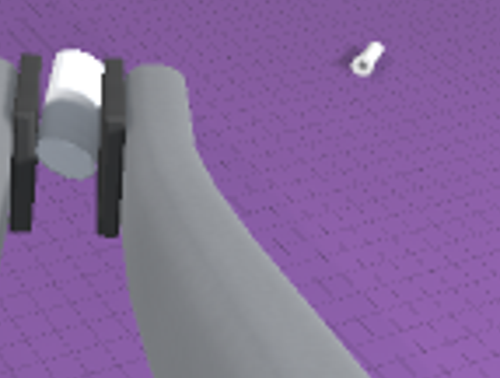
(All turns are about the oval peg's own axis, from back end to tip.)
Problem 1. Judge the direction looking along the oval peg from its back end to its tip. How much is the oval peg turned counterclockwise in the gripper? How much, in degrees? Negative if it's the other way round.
-24
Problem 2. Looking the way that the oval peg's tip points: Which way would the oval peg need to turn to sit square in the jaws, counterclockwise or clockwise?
Counterclockwise
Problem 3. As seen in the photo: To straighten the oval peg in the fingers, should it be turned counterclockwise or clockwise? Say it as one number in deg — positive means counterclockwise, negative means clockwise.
24
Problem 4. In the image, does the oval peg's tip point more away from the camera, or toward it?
Away
